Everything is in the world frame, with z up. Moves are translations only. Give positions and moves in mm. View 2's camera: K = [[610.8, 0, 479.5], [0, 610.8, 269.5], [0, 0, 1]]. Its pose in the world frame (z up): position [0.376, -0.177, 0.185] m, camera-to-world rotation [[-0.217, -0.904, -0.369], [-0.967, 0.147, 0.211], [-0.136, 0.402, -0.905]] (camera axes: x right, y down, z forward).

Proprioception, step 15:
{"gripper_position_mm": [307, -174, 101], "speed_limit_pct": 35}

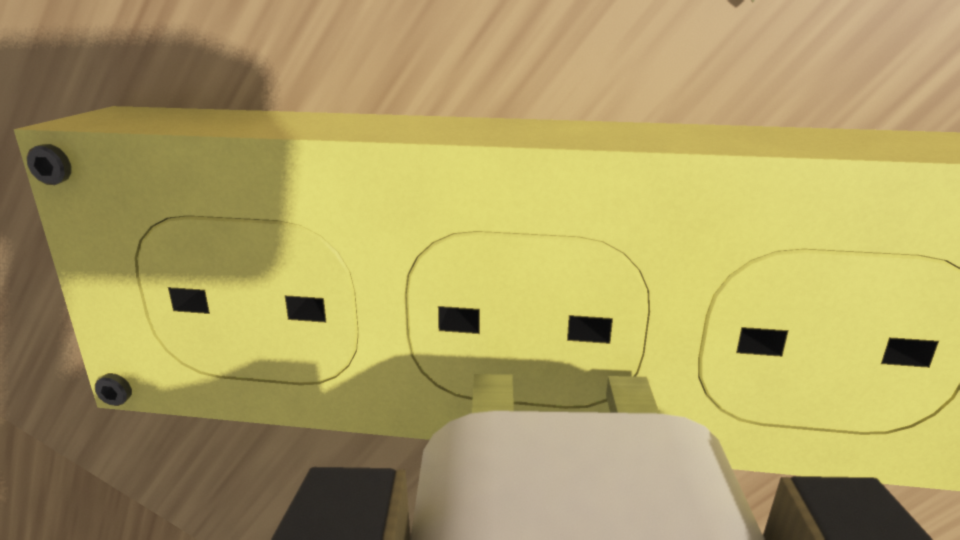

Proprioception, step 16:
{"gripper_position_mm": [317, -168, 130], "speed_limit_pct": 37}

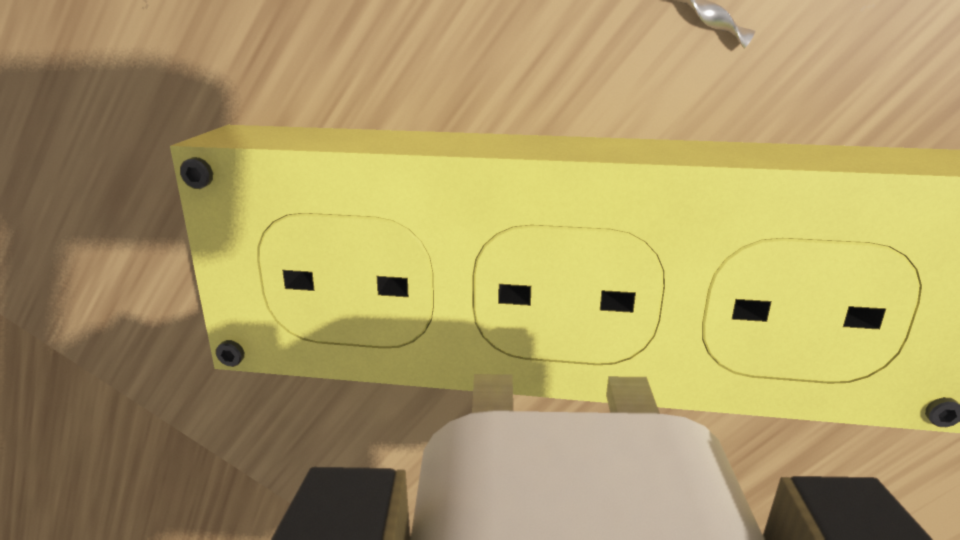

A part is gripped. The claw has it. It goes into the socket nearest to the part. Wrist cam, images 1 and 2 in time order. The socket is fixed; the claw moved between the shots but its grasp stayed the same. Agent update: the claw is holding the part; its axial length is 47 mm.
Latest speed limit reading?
37%
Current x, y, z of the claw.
[317, -168, 130]
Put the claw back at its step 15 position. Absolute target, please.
[307, -174, 101]
